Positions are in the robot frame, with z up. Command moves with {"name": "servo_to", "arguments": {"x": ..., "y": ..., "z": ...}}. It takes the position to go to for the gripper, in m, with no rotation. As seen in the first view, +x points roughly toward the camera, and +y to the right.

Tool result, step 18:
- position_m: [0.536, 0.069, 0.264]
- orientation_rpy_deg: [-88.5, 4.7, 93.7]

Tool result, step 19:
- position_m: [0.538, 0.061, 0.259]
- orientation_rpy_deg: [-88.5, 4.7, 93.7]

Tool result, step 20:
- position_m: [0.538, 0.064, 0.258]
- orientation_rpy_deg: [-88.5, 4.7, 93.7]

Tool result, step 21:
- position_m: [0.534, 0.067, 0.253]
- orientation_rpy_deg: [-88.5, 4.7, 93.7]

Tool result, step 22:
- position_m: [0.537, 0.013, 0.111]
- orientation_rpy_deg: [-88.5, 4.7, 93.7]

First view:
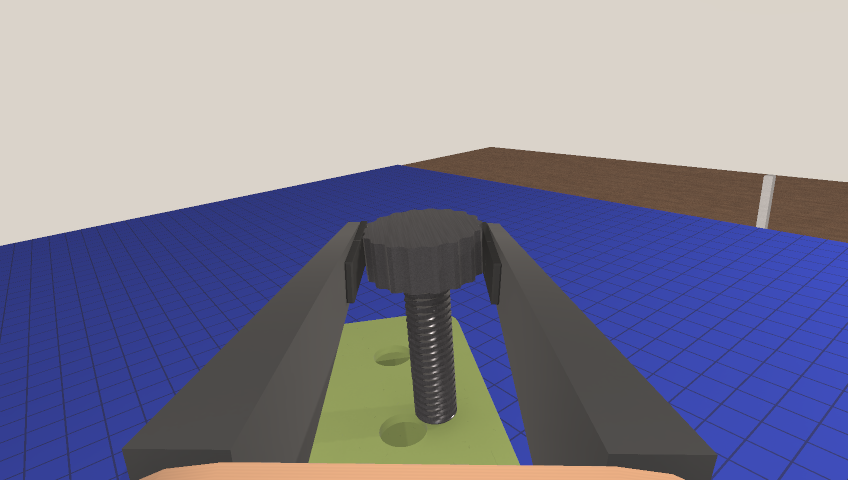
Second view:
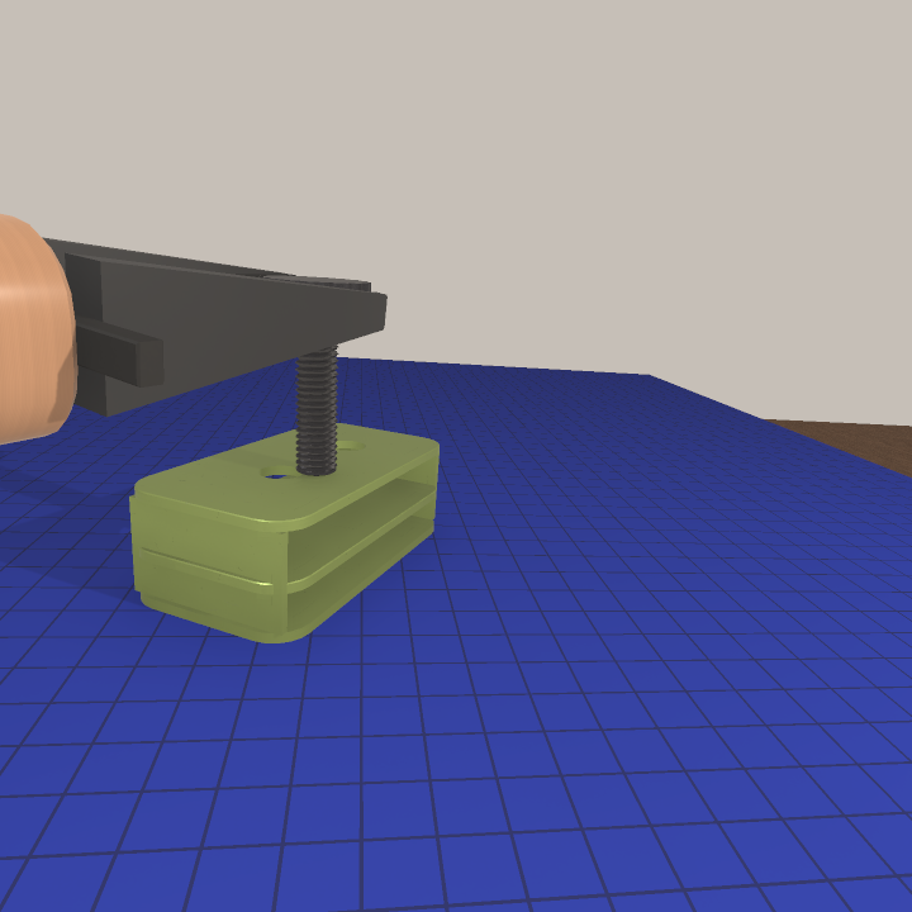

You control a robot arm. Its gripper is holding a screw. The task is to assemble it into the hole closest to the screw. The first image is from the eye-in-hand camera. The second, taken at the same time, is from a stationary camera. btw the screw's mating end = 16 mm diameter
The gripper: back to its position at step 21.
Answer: {"name": "servo_to", "arguments": {"x": 0.534, "y": 0.067, "z": 0.253}}
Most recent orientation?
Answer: [-88.5, 4.7, 93.7]
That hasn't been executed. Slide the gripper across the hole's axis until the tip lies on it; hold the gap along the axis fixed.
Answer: {"name": "servo_to", "arguments": {"x": 0.544, "y": 0.001, "z": 0.111}}
